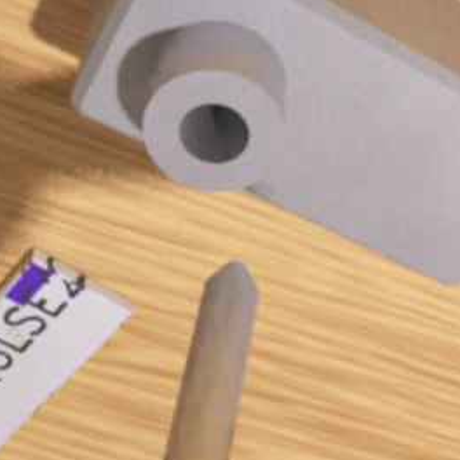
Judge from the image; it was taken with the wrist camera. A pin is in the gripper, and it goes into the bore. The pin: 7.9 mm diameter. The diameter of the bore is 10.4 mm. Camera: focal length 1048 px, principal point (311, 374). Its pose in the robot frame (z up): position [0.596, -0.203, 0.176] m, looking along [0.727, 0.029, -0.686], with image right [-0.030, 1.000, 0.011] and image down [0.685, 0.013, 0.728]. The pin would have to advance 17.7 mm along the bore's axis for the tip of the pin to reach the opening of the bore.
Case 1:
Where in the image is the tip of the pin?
(236, 270)

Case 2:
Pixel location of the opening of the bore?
(214, 134)

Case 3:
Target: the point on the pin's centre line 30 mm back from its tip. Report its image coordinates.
(202, 429)

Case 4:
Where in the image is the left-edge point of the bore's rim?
(178, 130)

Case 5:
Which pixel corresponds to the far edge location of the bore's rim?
(212, 163)

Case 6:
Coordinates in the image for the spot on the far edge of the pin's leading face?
(235, 279)

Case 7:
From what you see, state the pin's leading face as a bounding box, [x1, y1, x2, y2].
[224, 260, 248, 279]

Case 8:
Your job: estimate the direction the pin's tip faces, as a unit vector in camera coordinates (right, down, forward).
[0.09, -0.72, 0.68]

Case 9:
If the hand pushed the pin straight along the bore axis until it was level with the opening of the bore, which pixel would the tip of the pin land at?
(240, 194)

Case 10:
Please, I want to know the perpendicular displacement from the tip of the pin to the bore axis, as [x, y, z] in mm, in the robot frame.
[-10.8, -3.6, 0.0]

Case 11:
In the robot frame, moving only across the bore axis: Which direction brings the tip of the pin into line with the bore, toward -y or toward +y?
-y

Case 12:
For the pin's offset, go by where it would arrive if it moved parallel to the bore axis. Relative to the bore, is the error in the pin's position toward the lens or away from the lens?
Away from the lens

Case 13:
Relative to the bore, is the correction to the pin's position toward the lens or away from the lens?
Toward the lens

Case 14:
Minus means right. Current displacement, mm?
-5 mm

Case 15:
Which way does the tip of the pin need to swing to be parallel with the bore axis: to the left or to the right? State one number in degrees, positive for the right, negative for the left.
-6

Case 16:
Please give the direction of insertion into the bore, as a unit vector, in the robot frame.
[0.00, 0.00, -1.00]
